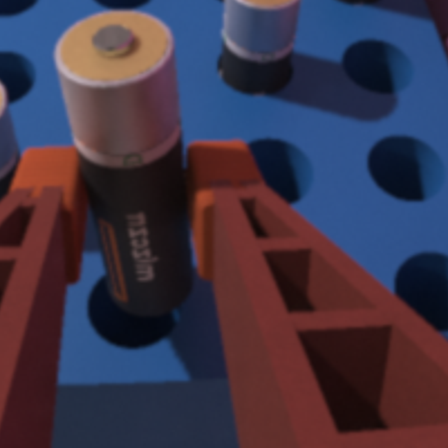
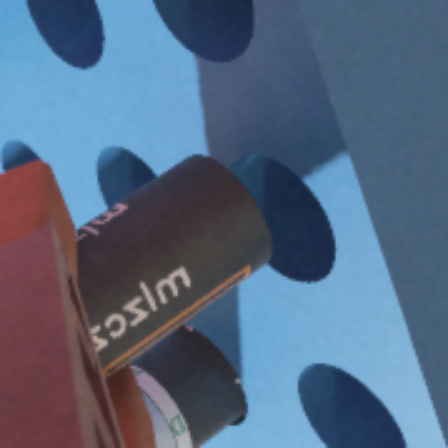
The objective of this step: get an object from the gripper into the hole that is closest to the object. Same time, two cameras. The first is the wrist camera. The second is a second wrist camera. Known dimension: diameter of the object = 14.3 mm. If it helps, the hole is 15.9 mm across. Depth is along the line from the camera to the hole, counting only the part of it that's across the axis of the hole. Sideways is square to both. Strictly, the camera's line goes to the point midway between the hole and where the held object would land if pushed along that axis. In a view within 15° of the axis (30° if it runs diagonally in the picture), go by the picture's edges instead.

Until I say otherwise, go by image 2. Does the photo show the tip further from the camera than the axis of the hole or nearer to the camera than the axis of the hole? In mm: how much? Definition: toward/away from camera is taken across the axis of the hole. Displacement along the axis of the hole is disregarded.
1 mm further
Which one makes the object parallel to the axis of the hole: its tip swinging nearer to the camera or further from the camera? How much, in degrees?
8° further
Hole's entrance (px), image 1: (133,305)
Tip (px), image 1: (151,280)
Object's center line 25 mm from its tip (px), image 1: (135,181)
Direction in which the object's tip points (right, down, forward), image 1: [0.13, 0.62, 0.78]
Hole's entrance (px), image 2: (278,219)
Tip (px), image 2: (228,208)
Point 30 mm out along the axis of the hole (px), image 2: (65,363)
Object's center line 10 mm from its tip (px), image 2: (157,257)
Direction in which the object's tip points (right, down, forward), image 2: [0.80, -0.49, 0.33]
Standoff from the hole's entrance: 4 mm
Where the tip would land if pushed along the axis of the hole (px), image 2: (253,192)
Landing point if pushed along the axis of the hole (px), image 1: (151,291)
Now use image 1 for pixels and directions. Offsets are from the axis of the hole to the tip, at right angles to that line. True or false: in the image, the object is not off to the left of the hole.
True
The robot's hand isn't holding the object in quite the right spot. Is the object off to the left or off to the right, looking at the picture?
It's off to the right.
